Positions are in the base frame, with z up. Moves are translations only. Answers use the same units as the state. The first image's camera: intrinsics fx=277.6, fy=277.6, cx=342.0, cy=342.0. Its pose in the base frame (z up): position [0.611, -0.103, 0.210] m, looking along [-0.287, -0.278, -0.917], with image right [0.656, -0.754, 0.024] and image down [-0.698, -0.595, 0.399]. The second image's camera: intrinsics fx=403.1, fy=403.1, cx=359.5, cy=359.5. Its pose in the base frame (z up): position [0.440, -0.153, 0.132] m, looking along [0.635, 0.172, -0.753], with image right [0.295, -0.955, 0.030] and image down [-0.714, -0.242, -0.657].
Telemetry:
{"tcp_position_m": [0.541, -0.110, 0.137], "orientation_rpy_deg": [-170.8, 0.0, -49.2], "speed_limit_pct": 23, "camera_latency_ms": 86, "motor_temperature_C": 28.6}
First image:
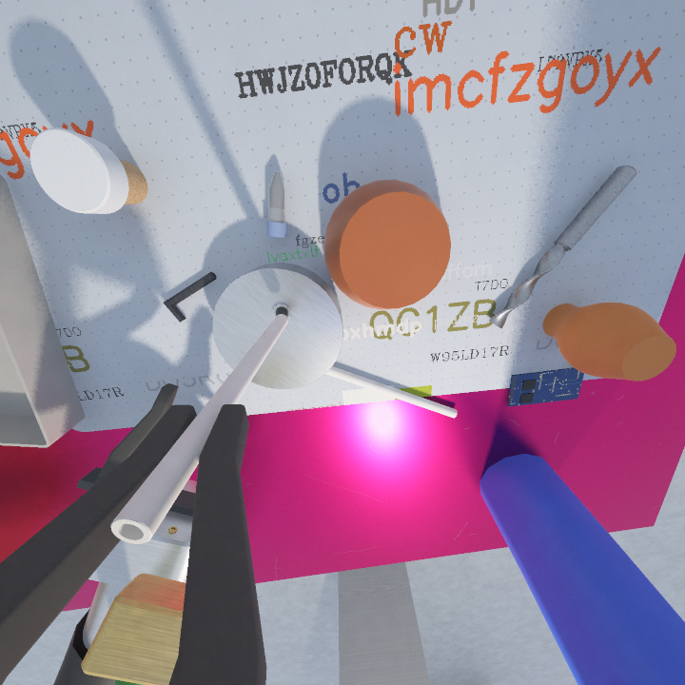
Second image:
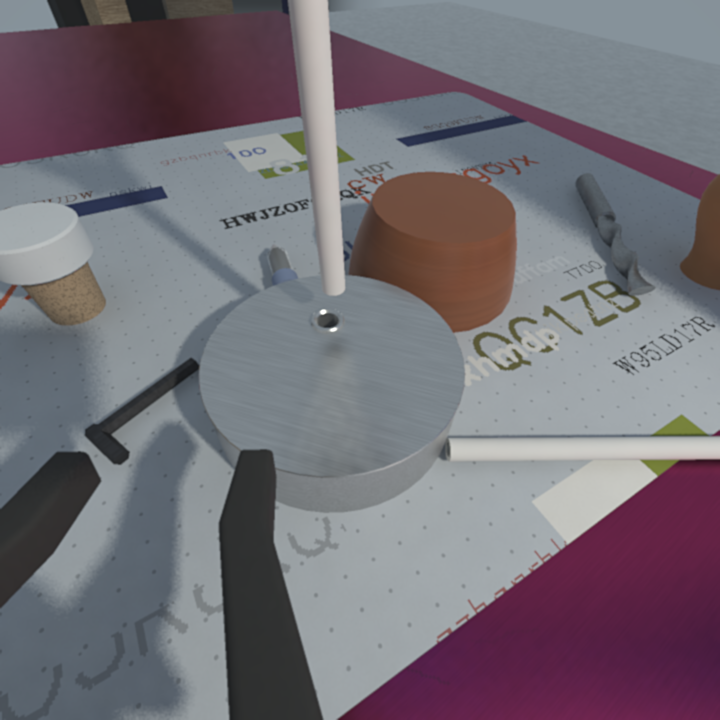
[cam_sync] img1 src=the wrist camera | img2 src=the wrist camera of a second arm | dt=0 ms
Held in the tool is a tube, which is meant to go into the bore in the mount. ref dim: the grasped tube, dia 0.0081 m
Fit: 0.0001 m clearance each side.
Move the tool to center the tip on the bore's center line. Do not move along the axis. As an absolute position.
[0.539, -0.108, 0.137]
